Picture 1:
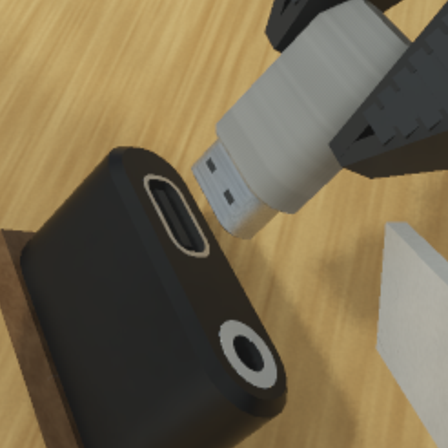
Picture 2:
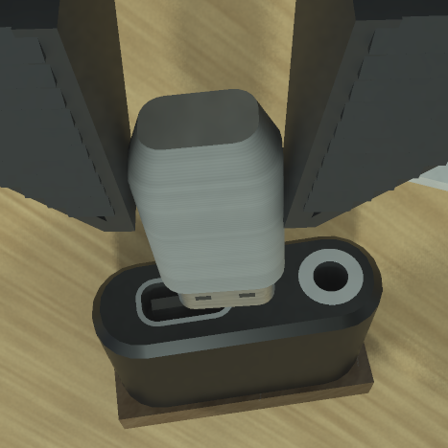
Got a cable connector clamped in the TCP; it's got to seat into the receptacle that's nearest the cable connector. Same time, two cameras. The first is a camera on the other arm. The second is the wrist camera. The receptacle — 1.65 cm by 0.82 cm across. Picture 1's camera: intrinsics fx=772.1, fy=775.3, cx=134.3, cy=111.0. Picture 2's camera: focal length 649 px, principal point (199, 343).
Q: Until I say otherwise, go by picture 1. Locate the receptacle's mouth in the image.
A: (176, 214)
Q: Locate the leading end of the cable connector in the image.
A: (220, 201)
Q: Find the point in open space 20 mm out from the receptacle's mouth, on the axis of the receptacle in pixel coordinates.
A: (249, 142)
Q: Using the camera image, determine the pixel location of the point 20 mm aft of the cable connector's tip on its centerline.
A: (304, 117)
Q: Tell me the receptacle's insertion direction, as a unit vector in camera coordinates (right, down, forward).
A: [-0.61, 0.67, 0.43]
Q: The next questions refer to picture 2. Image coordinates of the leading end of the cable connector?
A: (226, 287)
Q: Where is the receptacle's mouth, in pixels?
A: (184, 298)
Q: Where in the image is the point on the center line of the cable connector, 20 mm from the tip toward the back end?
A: (214, 216)
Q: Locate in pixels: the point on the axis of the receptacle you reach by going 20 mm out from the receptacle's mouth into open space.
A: (173, 241)
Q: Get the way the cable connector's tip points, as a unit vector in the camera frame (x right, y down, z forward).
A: [0.12, 0.42, 0.90]
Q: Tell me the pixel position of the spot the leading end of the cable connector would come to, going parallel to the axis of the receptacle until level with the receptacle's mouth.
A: (228, 319)
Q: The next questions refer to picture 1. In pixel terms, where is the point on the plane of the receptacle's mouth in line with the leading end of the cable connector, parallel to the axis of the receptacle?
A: (172, 247)
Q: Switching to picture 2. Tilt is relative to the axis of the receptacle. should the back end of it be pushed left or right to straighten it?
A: right
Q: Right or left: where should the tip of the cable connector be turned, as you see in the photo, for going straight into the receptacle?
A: left
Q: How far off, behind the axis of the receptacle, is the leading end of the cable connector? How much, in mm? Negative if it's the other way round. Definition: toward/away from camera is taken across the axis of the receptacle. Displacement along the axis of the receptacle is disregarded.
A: -5.6
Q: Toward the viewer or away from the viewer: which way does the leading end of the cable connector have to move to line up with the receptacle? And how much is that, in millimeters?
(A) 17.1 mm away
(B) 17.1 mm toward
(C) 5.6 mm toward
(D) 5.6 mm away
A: D
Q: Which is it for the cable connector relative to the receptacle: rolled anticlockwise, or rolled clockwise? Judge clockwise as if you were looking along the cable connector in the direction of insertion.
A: clockwise
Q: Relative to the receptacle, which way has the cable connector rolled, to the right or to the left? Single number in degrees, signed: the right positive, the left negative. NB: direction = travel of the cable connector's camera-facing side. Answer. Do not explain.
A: -7
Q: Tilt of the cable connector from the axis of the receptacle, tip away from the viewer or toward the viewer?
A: toward
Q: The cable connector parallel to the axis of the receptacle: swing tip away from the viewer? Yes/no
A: yes
